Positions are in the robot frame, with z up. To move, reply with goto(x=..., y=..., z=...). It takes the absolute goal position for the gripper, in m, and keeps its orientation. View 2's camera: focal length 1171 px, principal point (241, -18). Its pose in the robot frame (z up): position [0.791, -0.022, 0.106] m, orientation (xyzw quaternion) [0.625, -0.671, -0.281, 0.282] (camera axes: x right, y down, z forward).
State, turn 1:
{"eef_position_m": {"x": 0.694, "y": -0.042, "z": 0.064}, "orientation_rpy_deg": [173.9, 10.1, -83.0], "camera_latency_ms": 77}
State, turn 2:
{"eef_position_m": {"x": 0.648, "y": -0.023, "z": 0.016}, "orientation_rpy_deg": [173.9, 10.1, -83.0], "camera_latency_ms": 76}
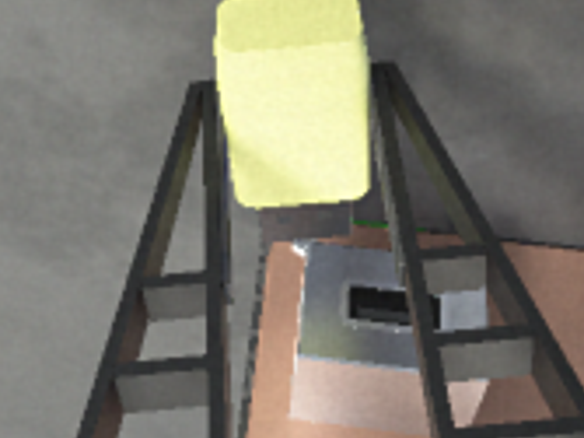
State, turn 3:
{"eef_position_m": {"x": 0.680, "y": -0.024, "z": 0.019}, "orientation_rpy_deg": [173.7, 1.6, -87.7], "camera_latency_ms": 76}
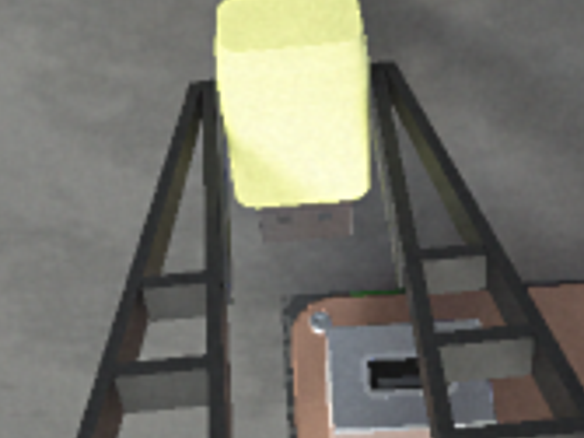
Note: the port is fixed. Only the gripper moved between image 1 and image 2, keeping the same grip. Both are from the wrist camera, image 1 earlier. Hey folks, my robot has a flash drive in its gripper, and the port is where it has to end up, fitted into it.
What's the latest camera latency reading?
76 ms

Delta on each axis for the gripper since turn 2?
{"x": 0.032, "y": -0.001, "z": 0.003}
